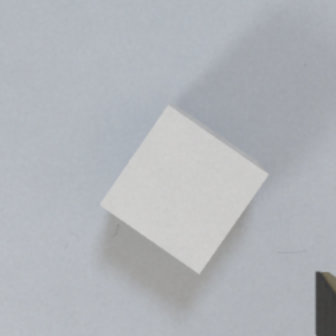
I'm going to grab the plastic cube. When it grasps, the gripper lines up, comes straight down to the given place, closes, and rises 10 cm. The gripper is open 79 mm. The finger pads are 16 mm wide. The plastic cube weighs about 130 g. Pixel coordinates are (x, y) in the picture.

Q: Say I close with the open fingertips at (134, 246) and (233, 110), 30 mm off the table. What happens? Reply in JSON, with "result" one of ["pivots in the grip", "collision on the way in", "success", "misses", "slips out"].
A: {"result": "success"}
